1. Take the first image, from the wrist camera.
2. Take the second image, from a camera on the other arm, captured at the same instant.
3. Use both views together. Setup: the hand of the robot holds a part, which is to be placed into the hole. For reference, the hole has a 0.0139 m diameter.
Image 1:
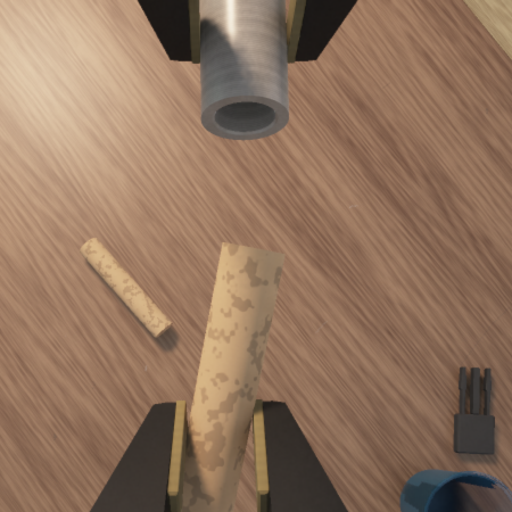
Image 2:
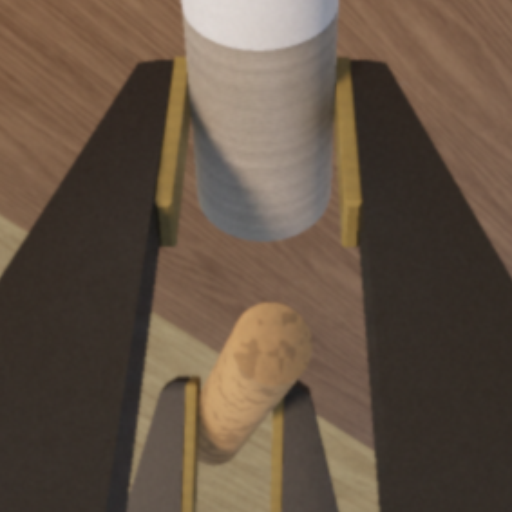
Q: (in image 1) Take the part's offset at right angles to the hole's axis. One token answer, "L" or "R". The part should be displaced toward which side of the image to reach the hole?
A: L
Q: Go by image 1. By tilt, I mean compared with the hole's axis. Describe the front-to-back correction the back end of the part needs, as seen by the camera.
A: Leaning toward the camera
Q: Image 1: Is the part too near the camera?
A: Yes
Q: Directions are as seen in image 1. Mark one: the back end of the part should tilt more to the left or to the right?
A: right
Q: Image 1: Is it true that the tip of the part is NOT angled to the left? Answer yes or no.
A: yes
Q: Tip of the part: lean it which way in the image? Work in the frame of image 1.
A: Left
